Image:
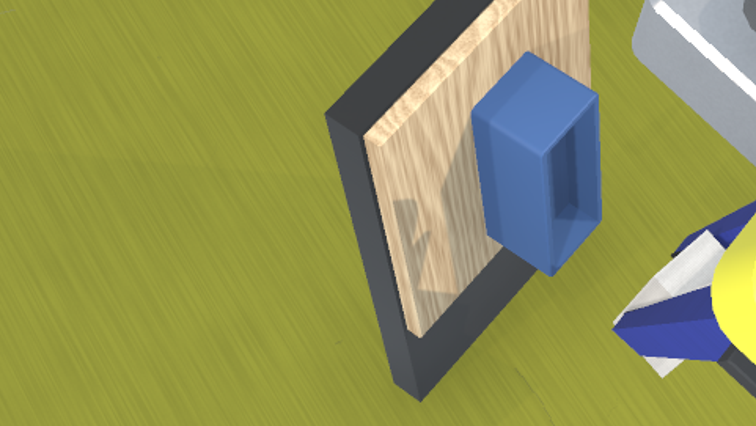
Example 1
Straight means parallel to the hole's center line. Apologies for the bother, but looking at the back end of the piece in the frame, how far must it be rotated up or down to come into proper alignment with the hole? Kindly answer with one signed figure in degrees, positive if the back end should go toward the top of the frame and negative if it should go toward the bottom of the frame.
+15.2°
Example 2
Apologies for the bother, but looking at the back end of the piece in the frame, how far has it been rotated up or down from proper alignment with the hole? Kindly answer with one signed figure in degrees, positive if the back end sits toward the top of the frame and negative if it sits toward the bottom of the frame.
-15.2°
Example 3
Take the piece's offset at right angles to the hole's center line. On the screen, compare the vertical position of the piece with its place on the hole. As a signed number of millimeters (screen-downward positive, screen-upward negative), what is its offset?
+7.6 mm
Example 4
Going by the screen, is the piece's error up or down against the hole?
The error is down on the screen.
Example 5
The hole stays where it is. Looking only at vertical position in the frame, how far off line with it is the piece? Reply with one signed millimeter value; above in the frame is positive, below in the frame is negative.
-7.6 mm
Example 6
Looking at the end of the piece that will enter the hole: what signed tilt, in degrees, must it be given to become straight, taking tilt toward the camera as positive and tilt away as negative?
-13.9°
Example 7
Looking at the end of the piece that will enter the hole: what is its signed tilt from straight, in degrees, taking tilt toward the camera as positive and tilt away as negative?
13.9°
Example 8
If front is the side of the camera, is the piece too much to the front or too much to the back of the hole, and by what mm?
Too much to the back, 18.2 mm.
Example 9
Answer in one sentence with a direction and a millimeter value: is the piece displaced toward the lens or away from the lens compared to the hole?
It is displaced 18.2 mm away from the lens.
